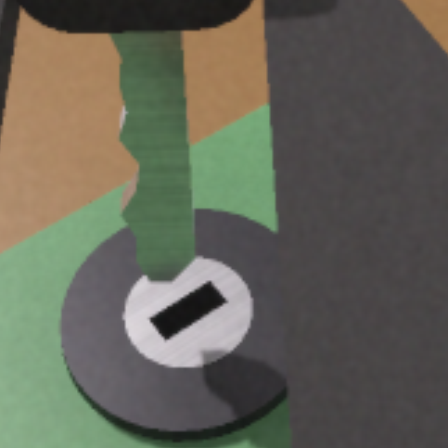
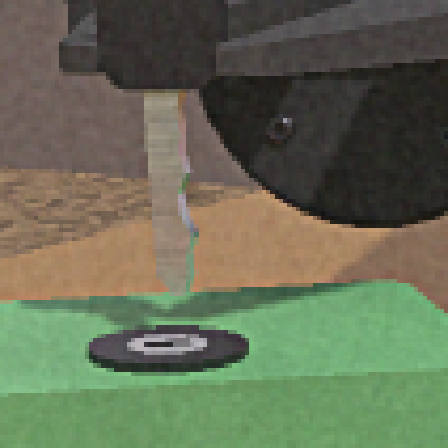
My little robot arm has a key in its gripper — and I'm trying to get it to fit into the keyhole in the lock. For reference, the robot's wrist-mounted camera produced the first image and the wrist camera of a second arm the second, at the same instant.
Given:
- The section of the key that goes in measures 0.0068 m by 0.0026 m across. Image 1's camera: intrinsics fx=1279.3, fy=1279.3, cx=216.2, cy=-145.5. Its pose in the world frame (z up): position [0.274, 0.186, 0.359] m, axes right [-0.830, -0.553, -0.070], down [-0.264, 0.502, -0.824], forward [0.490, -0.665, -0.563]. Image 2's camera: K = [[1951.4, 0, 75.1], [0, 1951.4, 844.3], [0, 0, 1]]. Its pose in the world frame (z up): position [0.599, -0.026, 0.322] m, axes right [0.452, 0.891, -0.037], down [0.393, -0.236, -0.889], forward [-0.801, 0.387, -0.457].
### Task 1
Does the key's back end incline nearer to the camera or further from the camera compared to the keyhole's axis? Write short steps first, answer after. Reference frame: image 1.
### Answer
Tip at [161, 271]
30 mm back along its center line: [141, 21]
If it were straight, that would be at [126, 37]
The difference has a component of 14.3 px further from the camera
At about 8.09 px/mm, that's 14.3 / 8.09 = 1.8 mm
Its back end leans asin(1.8 / 30) = 3° that way, so its tip points nearer to the camera
=> Further
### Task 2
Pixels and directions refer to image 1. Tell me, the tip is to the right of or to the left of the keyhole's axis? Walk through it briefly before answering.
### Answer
Tip at [161, 271], keyhole at [188, 310]
Gap along the axis ≈ 7.8 mm
Pushed straight in, it lands at [168, 322]
Its miss has a component of 20.9 px to the left
Scale that way ≈ 10.14 px/mm
Offset = 20.9 / 10.14 = 2.1 mm
=> Left
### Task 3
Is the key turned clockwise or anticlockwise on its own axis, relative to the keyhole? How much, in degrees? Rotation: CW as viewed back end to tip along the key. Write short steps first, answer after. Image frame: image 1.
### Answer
Across its tip, its midline runs from [150, 272] to [172, 271]
Matched to the keyhole, that would run from [152, 276] to [170, 267]
So it's rolled about 34° clockwise
=> 34° clockwise
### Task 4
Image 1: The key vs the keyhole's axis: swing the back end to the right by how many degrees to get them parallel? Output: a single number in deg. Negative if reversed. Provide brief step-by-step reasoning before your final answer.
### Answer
Tip at [161, 271]
30 mm back along its center line: [141, 21]
If it were straight, that would be at [126, 37]
The difference has a component of 16.5 px to the right
At about 12.15 px/mm, that's 16.5 / 12.15 = 1.4 mm
Its back end leans asin(1.4 / 30) = 3° that way, so its tip points to the left
=> -3
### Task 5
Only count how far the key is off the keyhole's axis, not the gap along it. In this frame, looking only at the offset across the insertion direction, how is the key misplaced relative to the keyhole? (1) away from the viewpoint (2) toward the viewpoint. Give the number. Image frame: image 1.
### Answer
2
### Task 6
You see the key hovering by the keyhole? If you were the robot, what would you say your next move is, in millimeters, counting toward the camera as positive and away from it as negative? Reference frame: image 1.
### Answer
-1.0 mm
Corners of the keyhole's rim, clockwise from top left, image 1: [148, 319], [209, 280], [228, 302], [165, 341]
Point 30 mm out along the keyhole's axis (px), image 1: [159, 93]
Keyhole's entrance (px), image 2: [167, 343]
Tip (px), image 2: [181, 293]
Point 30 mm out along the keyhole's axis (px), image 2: [164, 144]
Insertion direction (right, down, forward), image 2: [0.04, 0.89, 0.46]
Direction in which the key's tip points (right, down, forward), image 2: [0.10, 0.87, 0.49]
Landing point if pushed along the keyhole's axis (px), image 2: [181, 343]
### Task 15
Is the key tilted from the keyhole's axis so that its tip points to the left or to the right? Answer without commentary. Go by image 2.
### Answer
Right
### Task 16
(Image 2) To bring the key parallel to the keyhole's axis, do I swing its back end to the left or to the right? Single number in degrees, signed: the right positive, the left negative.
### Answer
4
